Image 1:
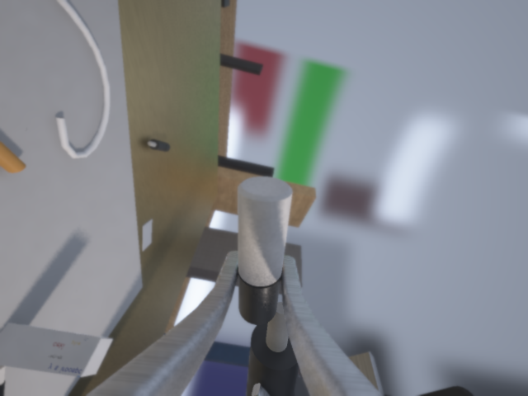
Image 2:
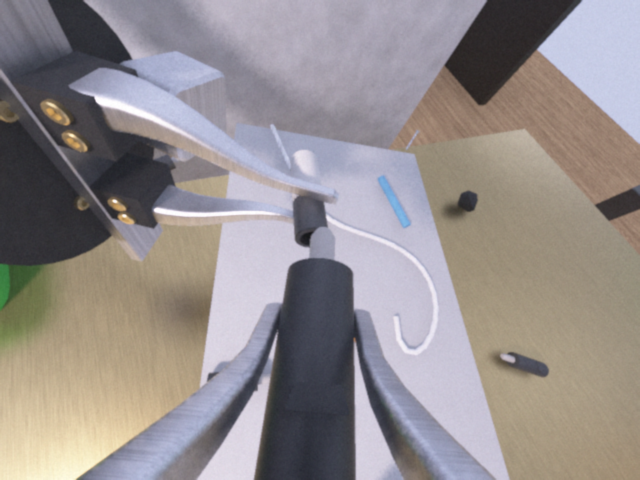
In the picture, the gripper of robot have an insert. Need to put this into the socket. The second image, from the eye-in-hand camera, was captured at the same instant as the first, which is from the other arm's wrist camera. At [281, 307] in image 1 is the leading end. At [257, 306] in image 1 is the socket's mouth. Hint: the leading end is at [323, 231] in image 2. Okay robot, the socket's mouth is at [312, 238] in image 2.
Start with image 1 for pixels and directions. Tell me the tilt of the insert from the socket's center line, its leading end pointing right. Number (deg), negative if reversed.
1
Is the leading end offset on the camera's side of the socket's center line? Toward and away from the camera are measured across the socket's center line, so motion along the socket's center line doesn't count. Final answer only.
no
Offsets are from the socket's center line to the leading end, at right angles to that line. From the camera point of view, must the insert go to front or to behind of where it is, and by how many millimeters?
To front, 2.4 mm
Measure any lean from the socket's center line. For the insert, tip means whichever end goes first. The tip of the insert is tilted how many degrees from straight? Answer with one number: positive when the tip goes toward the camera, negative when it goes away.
-10°
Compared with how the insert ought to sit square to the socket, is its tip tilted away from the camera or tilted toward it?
Away from the camera
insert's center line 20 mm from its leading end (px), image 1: [275, 351]
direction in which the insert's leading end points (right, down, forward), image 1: [0.09, -0.95, -0.30]
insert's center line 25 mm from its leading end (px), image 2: [317, 311]
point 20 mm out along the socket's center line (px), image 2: [318, 295]
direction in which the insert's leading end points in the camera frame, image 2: [0.07, -0.82, 0.57]
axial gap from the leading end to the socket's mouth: 2.5 mm
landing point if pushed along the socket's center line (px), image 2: [322, 225]
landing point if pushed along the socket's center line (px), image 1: [282, 302]
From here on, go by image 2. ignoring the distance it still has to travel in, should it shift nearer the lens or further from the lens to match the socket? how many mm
further from the lens, 6.8 mm
